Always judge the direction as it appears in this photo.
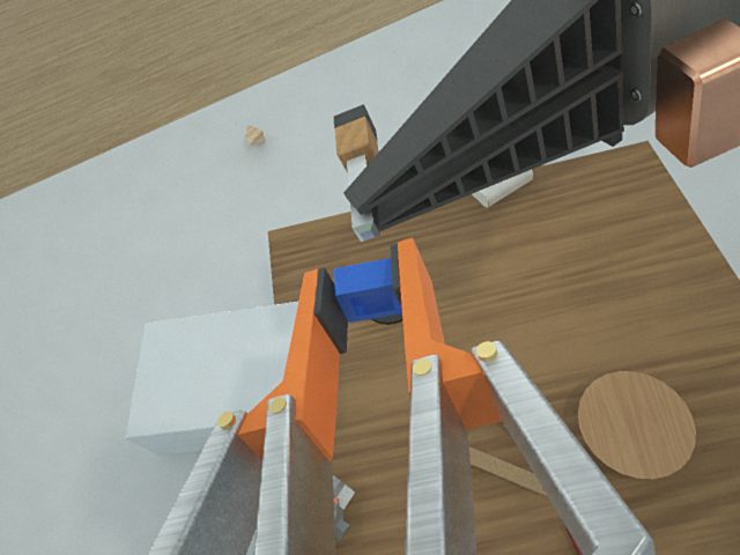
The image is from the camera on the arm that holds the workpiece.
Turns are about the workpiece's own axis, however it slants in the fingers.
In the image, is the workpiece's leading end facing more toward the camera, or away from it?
away
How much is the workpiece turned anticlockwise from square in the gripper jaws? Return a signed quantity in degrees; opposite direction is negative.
-10
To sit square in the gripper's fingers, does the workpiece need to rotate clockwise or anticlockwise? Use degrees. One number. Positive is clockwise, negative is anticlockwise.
-10
